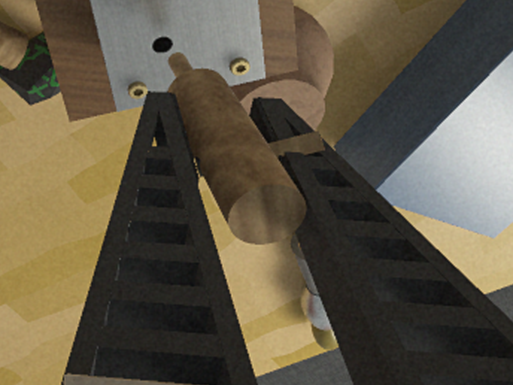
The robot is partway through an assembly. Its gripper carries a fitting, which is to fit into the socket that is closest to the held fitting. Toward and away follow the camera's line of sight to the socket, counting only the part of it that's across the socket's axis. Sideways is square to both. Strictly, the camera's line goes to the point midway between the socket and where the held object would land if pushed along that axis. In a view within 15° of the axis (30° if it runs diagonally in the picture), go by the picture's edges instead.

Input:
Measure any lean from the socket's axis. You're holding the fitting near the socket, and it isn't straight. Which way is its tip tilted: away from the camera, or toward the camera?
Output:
away

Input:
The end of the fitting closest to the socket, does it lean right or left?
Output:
It leans left.

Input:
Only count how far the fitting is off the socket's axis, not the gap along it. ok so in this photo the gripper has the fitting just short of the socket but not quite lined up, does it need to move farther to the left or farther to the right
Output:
farther to the left
